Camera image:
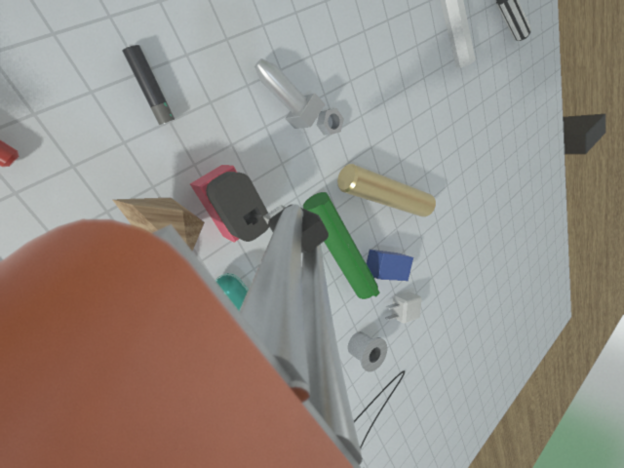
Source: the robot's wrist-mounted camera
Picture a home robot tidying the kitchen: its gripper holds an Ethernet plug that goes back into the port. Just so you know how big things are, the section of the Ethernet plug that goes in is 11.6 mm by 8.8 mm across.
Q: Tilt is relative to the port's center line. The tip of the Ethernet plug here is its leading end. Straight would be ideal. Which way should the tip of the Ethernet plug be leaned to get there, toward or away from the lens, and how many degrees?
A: Toward the lens, 6.2°
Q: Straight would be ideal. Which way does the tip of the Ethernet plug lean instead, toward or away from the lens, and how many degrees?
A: Away from the lens, 6.2°
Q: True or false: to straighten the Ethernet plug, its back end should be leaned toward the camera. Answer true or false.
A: false
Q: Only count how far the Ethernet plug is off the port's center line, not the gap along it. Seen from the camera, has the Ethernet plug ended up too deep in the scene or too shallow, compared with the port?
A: Too shallow
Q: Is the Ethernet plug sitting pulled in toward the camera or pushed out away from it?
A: Pulled in toward the camera, 8.7 mm.
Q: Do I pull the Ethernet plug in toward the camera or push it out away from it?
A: Push it out away from the camera, 8.7 mm.
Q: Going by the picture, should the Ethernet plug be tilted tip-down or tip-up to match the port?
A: tip-down
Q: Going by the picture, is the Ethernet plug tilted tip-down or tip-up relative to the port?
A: tip-up
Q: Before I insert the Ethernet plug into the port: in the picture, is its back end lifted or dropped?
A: Dropped
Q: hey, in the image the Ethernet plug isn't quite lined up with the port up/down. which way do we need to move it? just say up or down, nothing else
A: down
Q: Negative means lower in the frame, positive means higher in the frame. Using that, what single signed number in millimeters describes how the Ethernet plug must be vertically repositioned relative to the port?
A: -4.4 mm
